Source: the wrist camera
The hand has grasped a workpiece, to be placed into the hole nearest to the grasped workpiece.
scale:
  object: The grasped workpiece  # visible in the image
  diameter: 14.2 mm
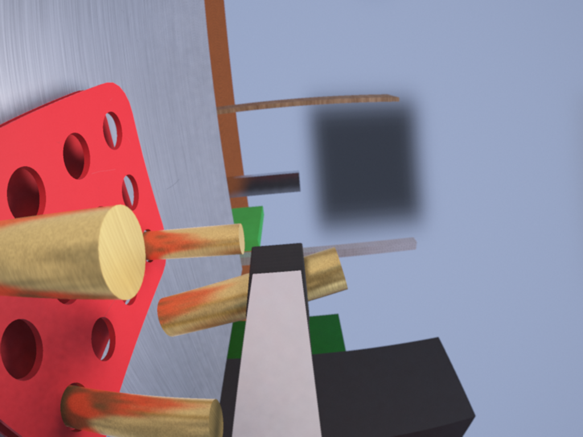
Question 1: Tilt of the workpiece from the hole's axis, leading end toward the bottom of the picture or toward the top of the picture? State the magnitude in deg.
down, 11°

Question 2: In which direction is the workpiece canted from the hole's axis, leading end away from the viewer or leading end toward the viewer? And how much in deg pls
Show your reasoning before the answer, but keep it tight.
If it were straight, the workpiece would be seen about 67° from end-on
It's seen about 61° from end-on
Its tail end leans 67 - 61 = 6° toward the viewer, so its leading end points away from the viewer
=> away, 6°

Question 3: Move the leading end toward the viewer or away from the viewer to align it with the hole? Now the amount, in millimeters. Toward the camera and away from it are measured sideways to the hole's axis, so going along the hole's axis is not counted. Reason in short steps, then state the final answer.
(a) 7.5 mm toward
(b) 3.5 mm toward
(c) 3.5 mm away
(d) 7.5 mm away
Leading end at [168, 317], hole at [104, 339]
Gap along the axis ≈ 25.5 mm
Pushed straight in, it lands at [108, 316]
Its miss has a component of 5.0 px away from the viewer
Scale that way ≈ 1.43 px/mm
Offset = 5.0 / 1.43 = 3.5 mm
=> b

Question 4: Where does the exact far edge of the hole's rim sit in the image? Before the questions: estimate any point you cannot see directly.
[115, 339]

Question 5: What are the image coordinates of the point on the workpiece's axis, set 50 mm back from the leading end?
[305, 279]

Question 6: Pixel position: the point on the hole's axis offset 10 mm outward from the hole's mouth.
[126, 340]

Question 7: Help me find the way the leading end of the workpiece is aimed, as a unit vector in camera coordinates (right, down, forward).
[-0.95, 0.30, 0.06]

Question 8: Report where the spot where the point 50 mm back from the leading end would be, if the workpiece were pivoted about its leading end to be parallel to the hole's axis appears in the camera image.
[311, 310]
